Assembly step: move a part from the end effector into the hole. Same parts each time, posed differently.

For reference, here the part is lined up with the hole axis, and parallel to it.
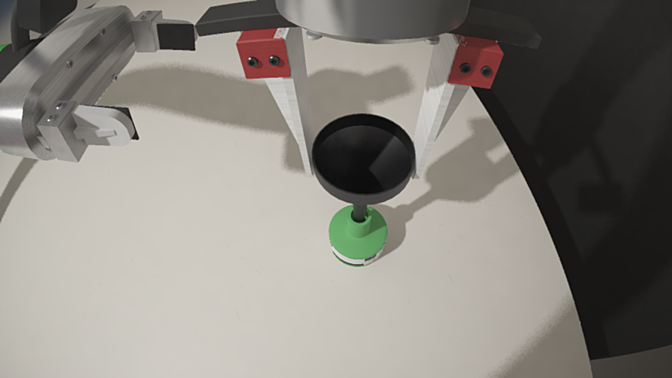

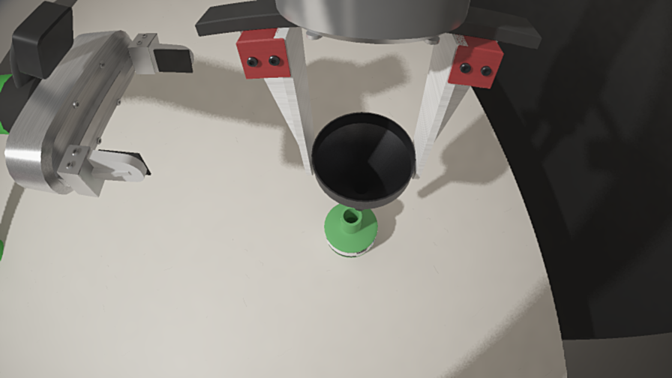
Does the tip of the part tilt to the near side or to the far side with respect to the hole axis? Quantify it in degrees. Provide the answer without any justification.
0°
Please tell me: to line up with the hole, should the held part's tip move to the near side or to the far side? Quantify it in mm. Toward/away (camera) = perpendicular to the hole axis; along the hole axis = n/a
0.0 mm
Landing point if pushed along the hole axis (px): (358, 216)
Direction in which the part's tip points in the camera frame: [0.04, 0.41, 0.91]

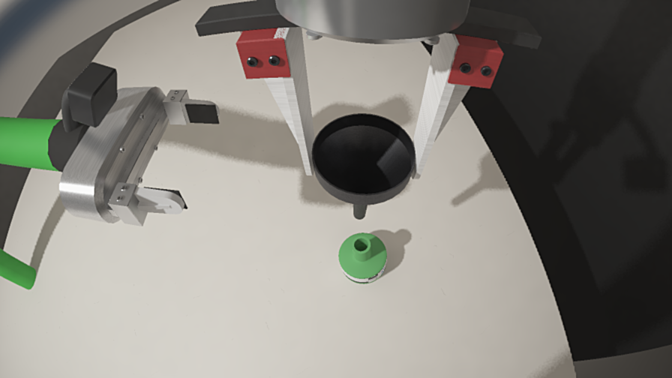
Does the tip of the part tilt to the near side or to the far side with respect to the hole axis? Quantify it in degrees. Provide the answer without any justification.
Far side, 1°
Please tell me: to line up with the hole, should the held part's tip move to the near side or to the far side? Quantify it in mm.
Far side, 0.4 mm
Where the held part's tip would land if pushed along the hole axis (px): (363, 244)
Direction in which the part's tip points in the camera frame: [0.03, 0.52, 0.85]

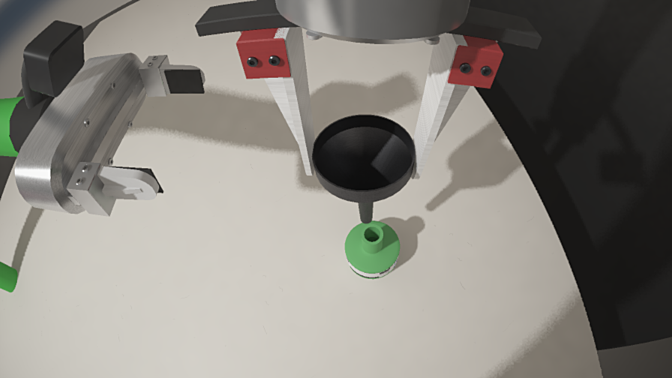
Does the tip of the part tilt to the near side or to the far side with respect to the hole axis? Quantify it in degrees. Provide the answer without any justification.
Near side, 5°
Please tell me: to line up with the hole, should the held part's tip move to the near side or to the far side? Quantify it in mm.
Near side, 3.8 mm
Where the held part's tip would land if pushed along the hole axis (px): (367, 230)
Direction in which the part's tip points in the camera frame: [0.10, 0.57, 0.82]

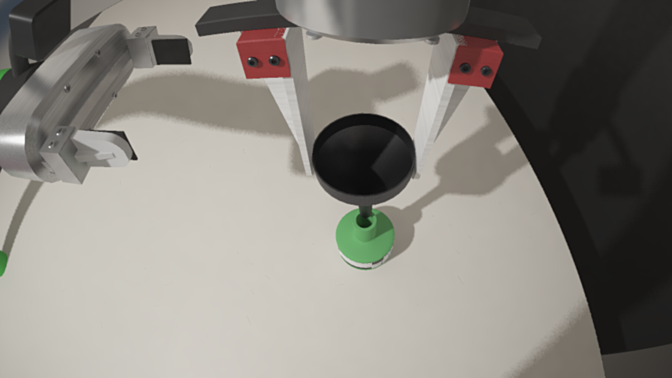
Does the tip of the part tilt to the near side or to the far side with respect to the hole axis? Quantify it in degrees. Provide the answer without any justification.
0°
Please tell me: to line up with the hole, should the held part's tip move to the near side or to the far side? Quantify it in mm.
Near side, 4.8 mm
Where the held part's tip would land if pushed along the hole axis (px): (365, 214)
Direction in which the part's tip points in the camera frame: [0.10, 0.50, 0.86]

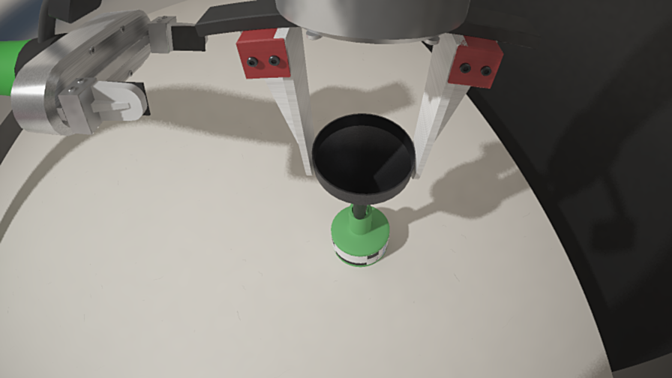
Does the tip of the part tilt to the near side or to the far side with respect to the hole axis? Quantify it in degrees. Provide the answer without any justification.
Far side, 7°
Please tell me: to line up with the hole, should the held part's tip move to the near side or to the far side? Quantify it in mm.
Far side, 5.2 mm
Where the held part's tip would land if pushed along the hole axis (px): (359, 215)
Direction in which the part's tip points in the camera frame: [0.03, 0.52, 0.85]

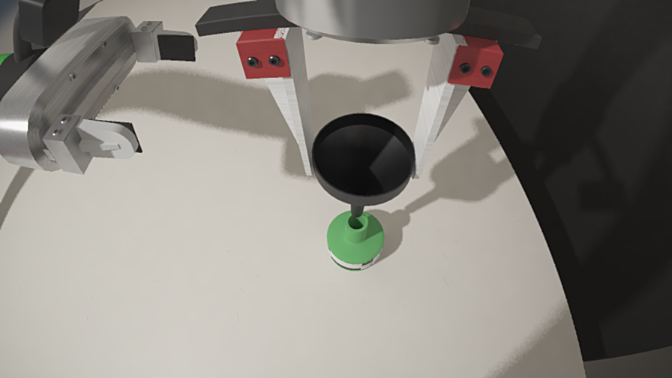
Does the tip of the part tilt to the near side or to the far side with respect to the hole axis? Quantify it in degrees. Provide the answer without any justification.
Far side, 2°
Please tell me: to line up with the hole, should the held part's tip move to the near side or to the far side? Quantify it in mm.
Near side, 3.6 mm
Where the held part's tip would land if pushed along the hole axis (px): (356, 217)
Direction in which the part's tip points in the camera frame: [0.01, 0.49, 0.87]

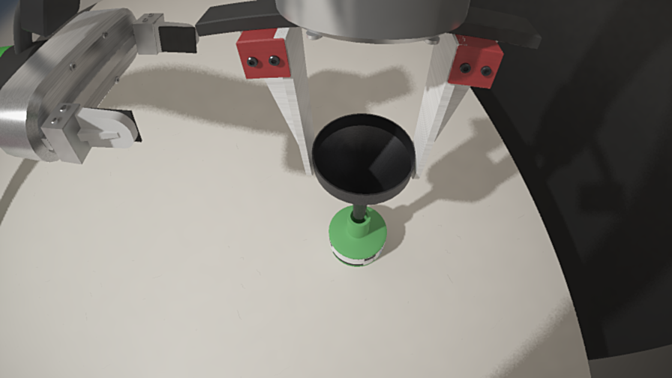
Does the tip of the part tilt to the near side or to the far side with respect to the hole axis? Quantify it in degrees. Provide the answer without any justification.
0°
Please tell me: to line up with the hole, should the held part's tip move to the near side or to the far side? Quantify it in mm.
Far side, 0.7 mm
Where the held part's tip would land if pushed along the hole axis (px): (358, 216)
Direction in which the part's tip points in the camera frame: [0.03, 0.52, 0.86]
